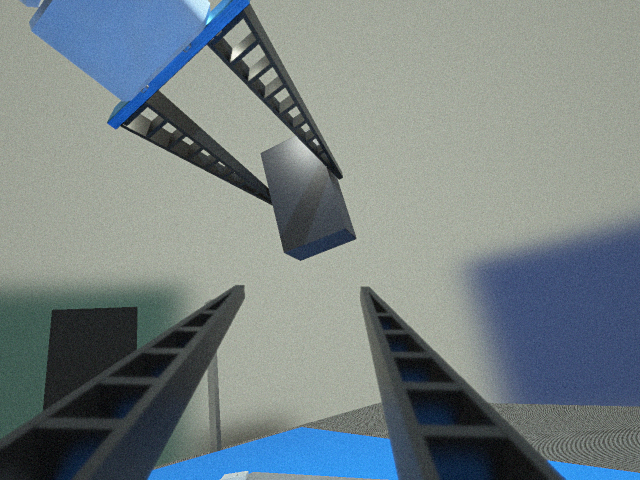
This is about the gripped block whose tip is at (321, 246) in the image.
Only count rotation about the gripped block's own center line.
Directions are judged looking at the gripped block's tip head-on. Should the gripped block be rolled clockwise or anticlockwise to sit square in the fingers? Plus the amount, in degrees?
anticlockwise, 11 degrees
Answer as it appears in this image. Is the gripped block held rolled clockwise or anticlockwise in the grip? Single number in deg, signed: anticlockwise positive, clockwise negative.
-11
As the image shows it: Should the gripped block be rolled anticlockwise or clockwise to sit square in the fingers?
anticlockwise
